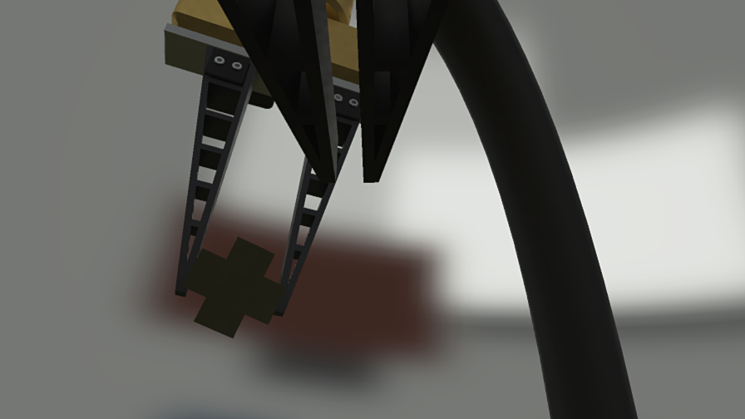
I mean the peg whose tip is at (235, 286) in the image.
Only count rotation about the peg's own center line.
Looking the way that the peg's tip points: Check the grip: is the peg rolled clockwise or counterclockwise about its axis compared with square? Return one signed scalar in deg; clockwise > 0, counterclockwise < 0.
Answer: -12.4

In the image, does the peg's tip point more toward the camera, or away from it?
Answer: Toward

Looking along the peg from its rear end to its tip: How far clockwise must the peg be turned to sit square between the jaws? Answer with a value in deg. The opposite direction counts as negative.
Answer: 12.4
